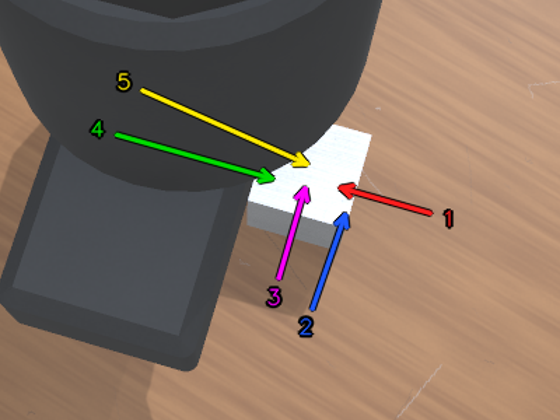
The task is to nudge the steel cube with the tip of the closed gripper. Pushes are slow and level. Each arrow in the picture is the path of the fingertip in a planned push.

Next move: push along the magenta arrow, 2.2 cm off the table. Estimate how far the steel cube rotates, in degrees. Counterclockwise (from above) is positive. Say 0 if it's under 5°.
0
